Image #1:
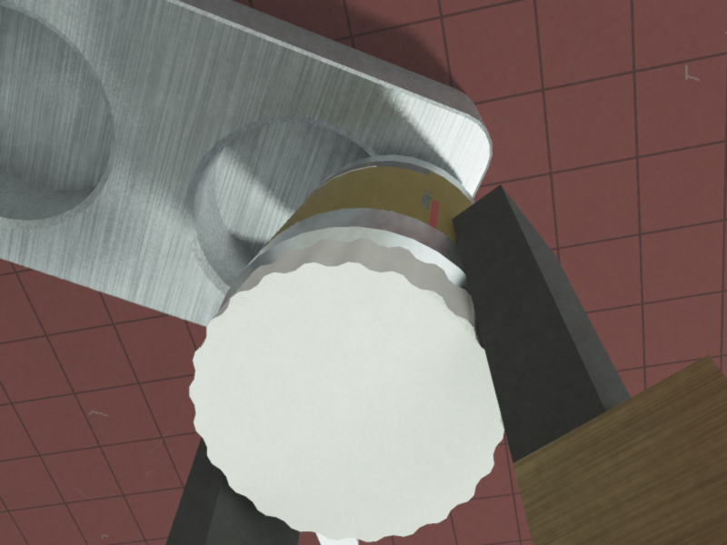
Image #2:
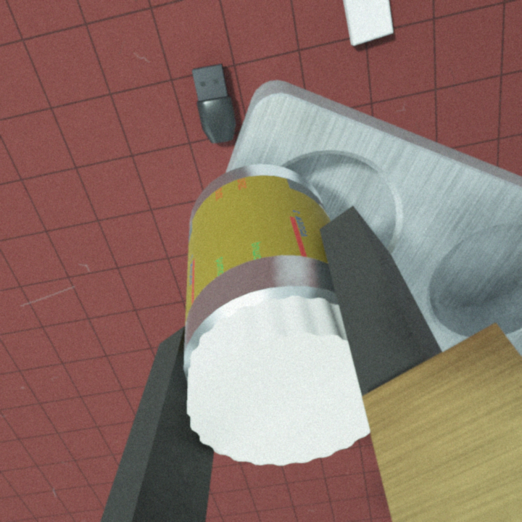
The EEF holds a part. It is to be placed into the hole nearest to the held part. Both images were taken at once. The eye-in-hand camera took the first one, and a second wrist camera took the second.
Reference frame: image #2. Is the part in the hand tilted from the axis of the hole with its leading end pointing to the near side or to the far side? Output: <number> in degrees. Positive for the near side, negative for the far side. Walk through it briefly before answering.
Leading end at (257, 225)
50 mm back along its center line: (273, 311)
If it were straight, that would be at (258, 296)
The difference has a component of 18.5 px to the far side
At about 2.82 px/mm, that's 18.5 / 2.82 = 6.6 mm
Its rear end leans asin(6.6 / 50) = 8° that way, so its leading end points to the near side
Final answer: 8

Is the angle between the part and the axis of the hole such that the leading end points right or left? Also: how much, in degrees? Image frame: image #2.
4 deg left

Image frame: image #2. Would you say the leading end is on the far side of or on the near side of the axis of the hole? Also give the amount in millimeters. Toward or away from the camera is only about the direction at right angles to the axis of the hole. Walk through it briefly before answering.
Image #2: leading end at (257, 225), hole at (324, 226)
Image #1: leading end at (391, 249), hole at (295, 227)
Let g be the gap along the axis, d the offset away from image #2's camera, and s the offset to the right in image #2
s ≈ -25.7 mm
In image #2 it looks -8.3 mm out along the axis: 0.44 g + 0.89 d + 0.14 s = -8.3
In image #1 it looks -2.7 mm out along the axis: 0.4 g - 0.79 d + 0.45 s = -2.7
Solving: g = 5.9 mm, d = -8.2 mm
Final answer: 8.2 mm to the near side
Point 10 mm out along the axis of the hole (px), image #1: (290, 241)
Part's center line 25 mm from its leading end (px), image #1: (382, 280)
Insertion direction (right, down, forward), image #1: [0.04, -0.44, 0.90]
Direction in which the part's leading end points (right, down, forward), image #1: [0.13, -0.33, 0.93]
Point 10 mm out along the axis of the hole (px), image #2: (328, 237)
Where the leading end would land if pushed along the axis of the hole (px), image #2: (257, 218)
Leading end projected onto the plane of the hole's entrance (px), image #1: (391, 240)
